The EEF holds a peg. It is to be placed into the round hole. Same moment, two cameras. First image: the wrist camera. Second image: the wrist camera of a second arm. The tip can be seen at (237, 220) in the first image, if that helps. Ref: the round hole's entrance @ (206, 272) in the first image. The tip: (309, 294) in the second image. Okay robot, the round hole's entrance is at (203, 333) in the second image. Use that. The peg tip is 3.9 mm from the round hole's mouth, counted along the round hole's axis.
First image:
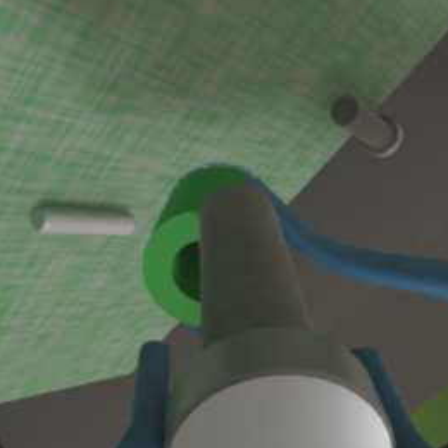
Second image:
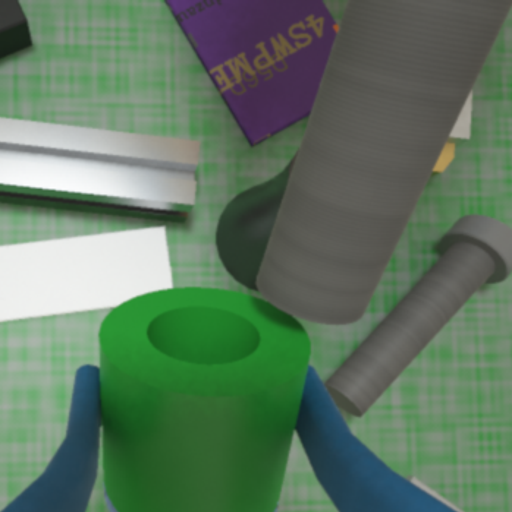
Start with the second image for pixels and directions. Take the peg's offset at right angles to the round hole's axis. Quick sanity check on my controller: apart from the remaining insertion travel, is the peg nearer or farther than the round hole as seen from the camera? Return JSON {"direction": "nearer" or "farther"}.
{"direction": "farther"}
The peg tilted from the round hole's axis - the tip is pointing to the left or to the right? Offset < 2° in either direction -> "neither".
Left
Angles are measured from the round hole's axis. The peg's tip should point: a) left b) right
b
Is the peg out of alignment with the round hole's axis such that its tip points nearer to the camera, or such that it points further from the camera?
Further
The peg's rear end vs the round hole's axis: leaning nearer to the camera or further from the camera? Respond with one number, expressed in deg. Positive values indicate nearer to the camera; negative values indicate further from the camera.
2
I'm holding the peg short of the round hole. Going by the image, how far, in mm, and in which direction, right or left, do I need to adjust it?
13 mm, left
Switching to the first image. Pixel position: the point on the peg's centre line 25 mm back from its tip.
(246, 272)
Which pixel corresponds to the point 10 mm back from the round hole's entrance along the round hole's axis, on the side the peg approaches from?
(200, 295)
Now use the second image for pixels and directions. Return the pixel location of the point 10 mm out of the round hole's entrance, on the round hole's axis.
(208, 265)
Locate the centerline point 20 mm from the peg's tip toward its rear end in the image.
(367, 148)
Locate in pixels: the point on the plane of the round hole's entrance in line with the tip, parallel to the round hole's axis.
(304, 318)
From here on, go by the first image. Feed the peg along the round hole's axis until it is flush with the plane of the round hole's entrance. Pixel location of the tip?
(238, 212)
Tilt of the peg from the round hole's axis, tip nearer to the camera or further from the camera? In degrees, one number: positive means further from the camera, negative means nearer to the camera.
6
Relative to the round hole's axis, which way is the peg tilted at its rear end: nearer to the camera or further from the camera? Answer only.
Nearer
